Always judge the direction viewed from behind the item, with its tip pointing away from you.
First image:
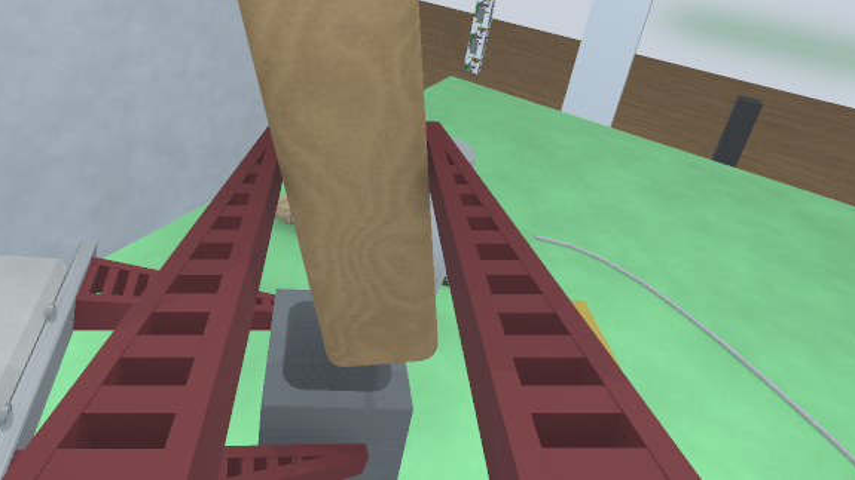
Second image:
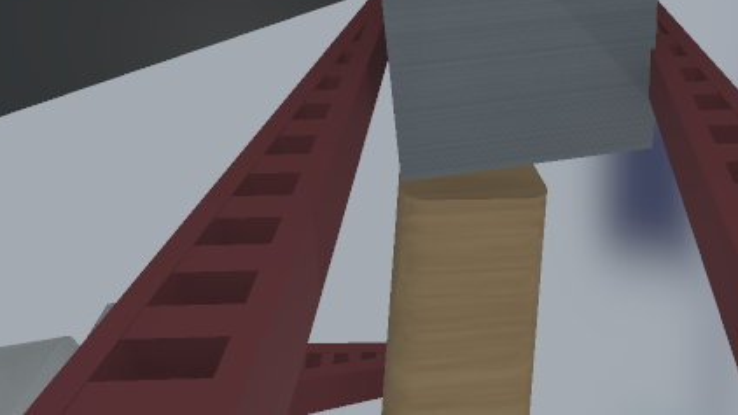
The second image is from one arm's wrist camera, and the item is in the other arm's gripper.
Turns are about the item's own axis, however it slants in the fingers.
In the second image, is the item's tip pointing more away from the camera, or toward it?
Toward

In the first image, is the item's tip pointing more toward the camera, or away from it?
Away

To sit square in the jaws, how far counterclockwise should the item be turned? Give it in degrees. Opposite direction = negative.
-1
